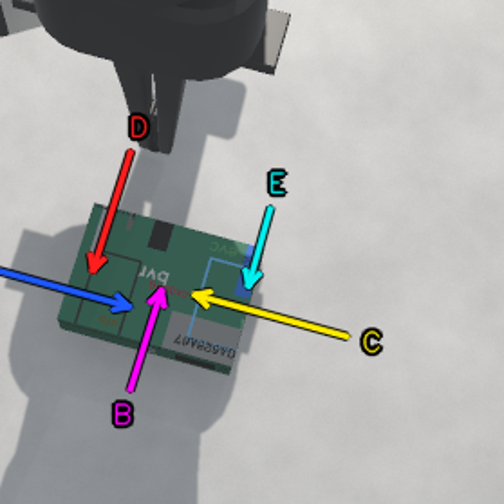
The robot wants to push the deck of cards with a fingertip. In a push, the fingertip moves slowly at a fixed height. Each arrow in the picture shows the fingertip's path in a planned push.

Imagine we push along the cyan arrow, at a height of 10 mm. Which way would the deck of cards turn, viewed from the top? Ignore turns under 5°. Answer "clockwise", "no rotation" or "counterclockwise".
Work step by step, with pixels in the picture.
The push goes from [270, 208] to [248, 285].
In the picture, it goes mostly down.
The center of mass is at [161, 289].
The push's line passes right of the center of mass.
Pushing down, right of the center of mass, turns it clockwise.
Answer: clockwise
